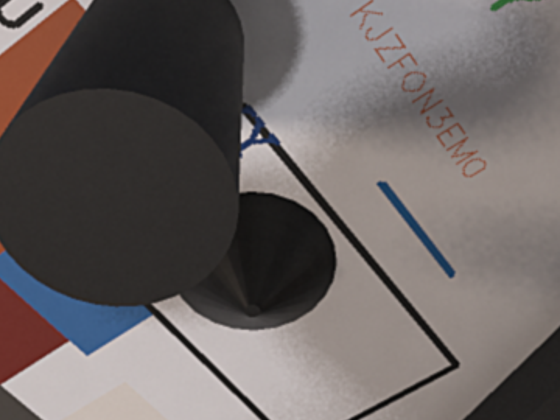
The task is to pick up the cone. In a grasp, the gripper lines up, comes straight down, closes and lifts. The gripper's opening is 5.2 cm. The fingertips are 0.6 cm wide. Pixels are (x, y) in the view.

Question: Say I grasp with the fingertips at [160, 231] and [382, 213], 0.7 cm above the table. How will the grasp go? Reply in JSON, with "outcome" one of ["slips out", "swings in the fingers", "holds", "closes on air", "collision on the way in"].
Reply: {"outcome": "closes on air"}
